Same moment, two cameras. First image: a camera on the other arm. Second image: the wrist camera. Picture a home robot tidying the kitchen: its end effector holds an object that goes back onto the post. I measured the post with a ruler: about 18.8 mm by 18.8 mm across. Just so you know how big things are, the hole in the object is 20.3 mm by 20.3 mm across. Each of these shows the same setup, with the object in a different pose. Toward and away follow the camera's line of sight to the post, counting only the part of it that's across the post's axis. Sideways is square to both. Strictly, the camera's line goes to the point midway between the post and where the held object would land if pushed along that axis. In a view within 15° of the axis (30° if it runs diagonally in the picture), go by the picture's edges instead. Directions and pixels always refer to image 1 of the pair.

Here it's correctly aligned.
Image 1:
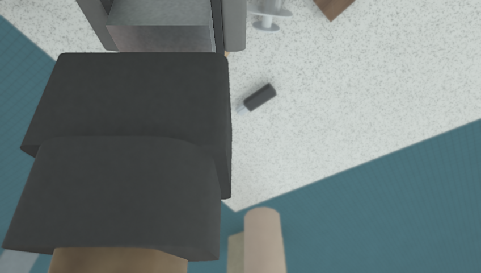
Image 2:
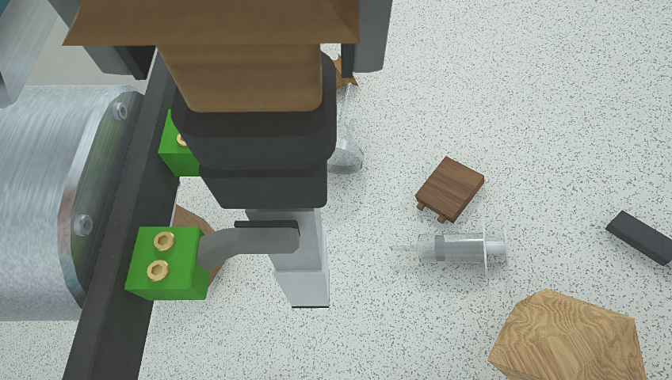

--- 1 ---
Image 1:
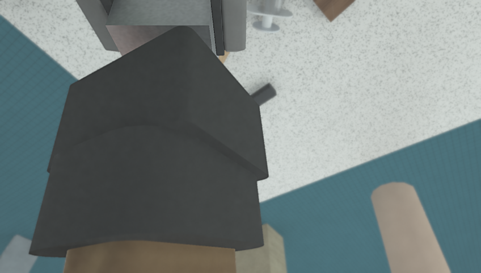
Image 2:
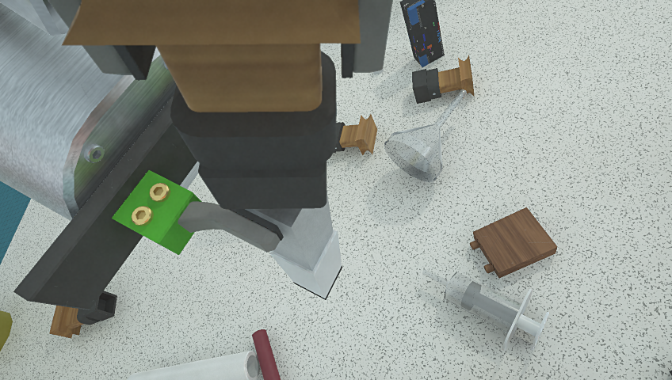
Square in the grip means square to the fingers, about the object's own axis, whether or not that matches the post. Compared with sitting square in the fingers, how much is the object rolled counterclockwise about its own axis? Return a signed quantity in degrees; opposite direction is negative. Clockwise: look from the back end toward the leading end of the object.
0
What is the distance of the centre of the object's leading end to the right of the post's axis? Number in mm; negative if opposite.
+2
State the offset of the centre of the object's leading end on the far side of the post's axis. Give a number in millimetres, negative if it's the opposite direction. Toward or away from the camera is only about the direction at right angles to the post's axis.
-1
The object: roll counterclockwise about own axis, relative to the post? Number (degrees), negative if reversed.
+28
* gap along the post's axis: 9 mm

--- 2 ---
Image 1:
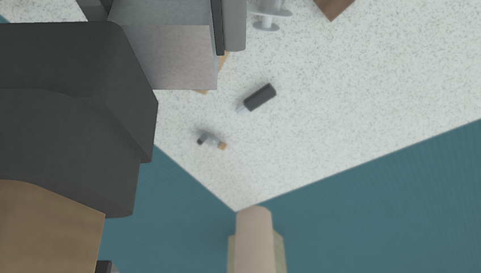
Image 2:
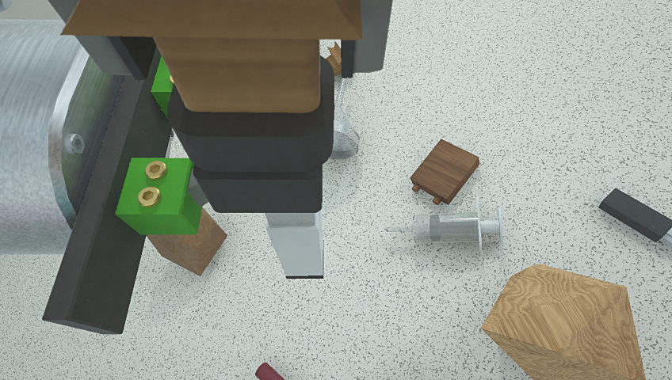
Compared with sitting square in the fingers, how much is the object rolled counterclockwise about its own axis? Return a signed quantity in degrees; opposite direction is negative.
0
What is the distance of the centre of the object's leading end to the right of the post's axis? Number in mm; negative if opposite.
-16
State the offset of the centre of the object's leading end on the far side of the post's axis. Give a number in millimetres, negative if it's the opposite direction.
+10
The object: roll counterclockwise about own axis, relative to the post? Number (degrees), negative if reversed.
0
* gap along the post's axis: 2 mm

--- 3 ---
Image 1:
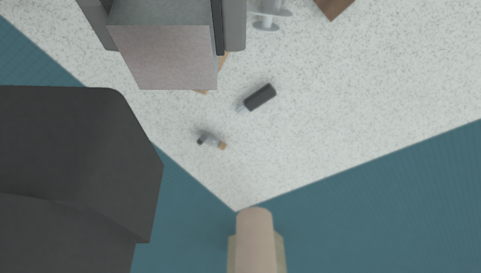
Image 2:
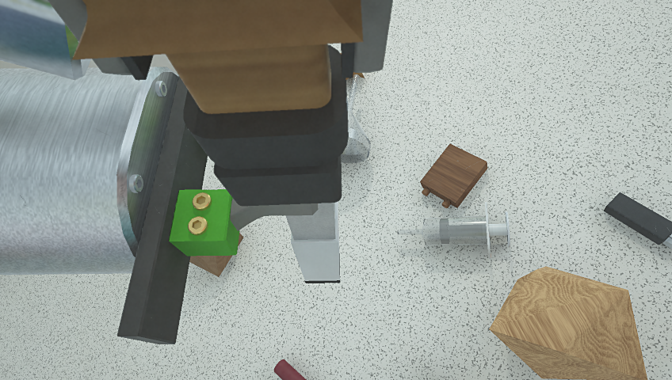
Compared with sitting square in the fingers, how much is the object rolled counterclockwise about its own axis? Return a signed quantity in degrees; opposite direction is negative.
0
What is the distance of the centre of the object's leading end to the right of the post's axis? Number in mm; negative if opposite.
-13
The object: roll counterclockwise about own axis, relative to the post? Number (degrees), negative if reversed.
0
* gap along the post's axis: 18 mm

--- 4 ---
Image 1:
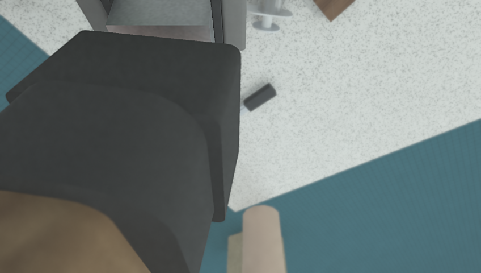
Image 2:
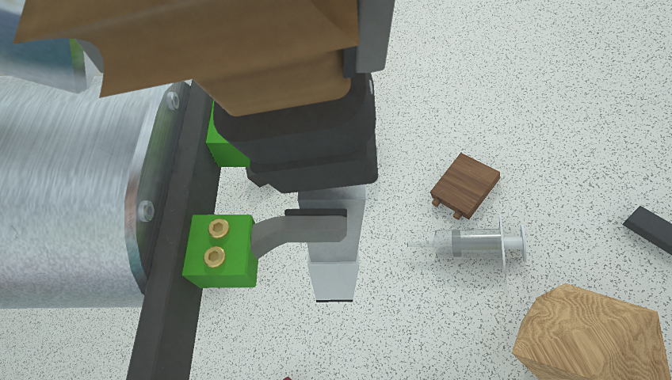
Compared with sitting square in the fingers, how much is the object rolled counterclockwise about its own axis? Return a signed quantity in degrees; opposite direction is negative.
+1
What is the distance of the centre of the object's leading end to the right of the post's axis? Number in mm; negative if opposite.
+1
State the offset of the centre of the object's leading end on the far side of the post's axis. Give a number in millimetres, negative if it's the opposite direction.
-2
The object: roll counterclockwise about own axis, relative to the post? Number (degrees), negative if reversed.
0
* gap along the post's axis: 11 mm
